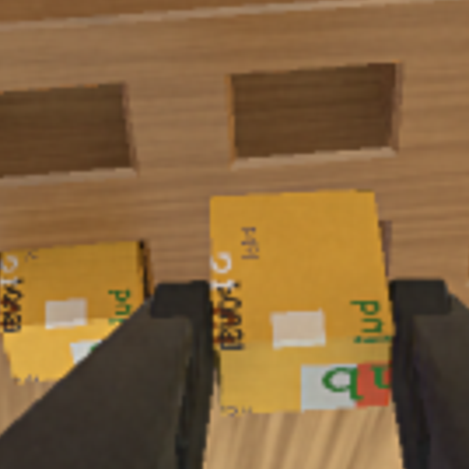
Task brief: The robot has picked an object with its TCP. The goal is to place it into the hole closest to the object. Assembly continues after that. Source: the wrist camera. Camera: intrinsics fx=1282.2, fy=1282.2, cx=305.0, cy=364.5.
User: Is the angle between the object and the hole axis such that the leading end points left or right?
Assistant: Right

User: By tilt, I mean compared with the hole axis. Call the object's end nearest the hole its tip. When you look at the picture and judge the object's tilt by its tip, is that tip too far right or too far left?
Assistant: The tip is too far right.

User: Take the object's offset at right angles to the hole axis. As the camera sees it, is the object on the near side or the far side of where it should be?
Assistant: the near side

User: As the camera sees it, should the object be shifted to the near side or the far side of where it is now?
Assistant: the far side

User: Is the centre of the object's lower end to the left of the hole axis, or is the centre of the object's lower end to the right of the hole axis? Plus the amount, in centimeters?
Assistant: 0.6 cm left

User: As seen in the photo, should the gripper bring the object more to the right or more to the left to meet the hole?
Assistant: It should bring it more to the right.

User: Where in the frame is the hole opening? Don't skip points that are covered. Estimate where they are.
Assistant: (314, 117)

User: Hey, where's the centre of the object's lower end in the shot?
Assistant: (292, 227)

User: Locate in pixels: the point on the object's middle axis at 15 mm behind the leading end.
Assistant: (299, 312)

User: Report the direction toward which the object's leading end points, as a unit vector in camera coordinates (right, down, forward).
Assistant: [-0.07, -0.77, 0.63]

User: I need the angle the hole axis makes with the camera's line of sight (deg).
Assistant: 41

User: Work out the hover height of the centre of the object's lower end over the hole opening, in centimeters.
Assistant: 2.2

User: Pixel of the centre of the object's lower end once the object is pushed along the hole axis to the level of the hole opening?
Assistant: (275, 117)

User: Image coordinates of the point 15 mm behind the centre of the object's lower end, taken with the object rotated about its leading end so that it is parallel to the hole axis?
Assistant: (305, 313)
